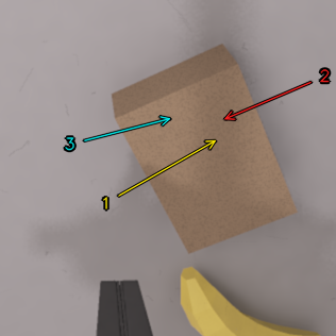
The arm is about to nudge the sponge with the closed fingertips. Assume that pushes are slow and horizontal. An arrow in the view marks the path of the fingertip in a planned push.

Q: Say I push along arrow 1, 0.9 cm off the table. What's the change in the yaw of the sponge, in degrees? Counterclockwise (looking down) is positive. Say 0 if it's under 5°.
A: 0
